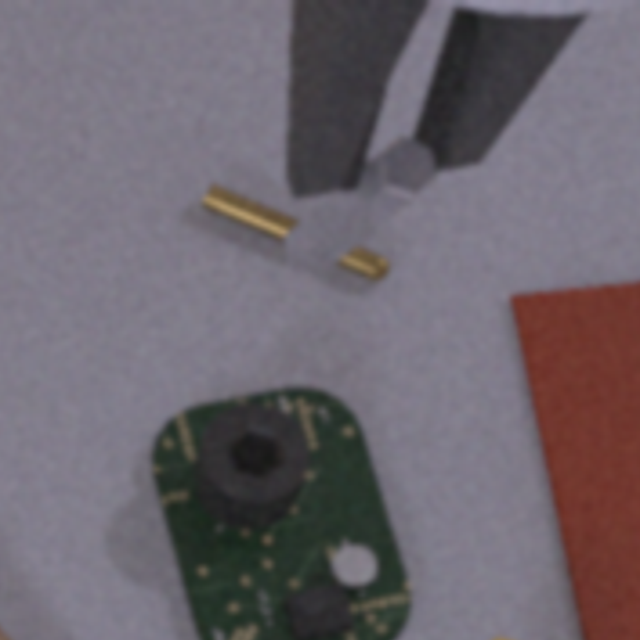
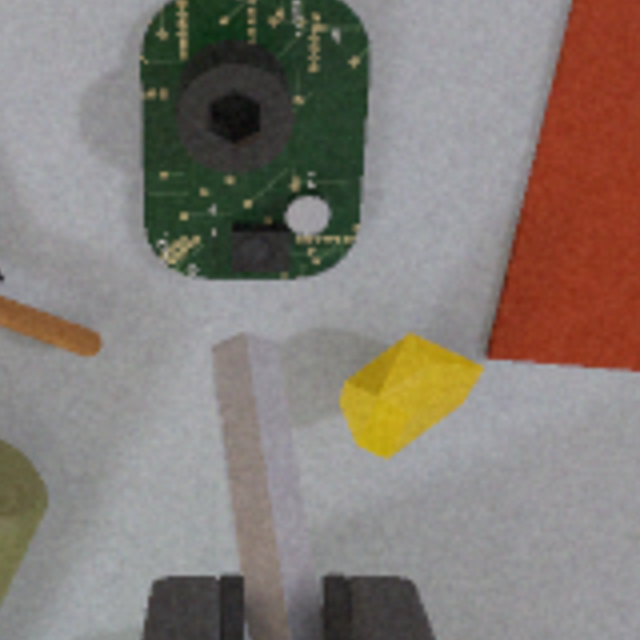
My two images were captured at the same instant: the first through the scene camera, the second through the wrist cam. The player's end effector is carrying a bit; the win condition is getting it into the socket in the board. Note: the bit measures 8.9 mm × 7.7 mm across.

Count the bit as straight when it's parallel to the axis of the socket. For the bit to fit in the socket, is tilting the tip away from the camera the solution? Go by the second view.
Yes
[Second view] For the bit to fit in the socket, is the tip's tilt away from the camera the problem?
No
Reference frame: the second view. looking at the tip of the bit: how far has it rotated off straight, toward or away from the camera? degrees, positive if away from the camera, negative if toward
-18°
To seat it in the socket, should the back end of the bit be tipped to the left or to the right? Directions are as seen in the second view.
left
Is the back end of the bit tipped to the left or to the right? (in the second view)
right
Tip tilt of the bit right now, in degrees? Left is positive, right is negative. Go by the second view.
+4°
